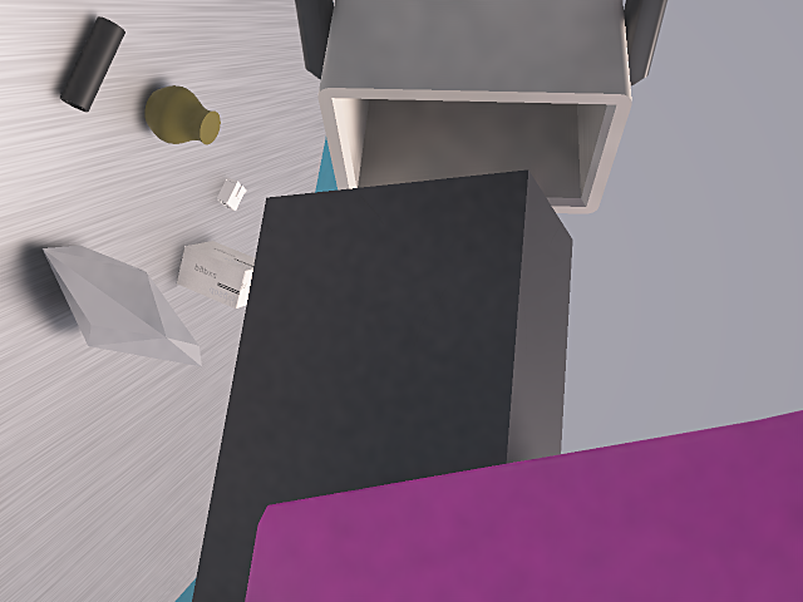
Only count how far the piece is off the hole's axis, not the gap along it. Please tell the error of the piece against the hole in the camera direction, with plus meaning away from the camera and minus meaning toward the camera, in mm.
-5 mm
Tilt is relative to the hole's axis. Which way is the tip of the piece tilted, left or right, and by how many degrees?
Right, 2 degrees
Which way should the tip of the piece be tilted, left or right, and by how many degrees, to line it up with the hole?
Left, 2 degrees
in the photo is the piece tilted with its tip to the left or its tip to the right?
right
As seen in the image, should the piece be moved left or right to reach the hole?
Right
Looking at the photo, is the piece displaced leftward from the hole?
Yes
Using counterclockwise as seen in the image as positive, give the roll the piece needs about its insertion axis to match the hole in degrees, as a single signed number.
-22
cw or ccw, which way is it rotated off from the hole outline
ccw
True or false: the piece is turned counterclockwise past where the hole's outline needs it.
True
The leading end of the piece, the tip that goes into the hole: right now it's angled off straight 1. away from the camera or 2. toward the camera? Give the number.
2
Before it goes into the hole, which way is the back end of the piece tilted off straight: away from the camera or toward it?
The back end is tilted 12° away from the camera.
